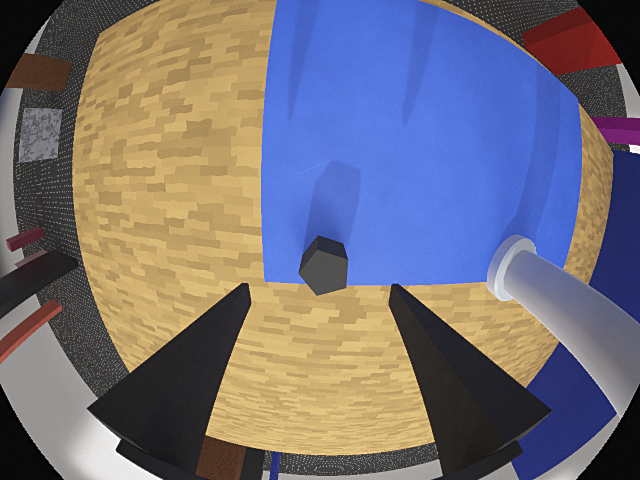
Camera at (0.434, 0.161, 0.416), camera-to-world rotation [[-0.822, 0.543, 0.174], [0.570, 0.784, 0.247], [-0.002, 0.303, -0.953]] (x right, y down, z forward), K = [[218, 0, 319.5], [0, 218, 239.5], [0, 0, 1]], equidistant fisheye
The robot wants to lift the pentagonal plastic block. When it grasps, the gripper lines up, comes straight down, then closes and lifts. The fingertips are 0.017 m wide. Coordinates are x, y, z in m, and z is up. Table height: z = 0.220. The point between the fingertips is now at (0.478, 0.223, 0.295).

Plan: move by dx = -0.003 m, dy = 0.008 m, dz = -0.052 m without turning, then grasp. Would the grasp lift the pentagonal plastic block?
Yes

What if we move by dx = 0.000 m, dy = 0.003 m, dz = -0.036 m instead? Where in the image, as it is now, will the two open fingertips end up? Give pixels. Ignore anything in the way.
(264, 272) and (379, 273)

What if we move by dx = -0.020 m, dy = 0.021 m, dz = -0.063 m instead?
(299, 264) and (398, 263)
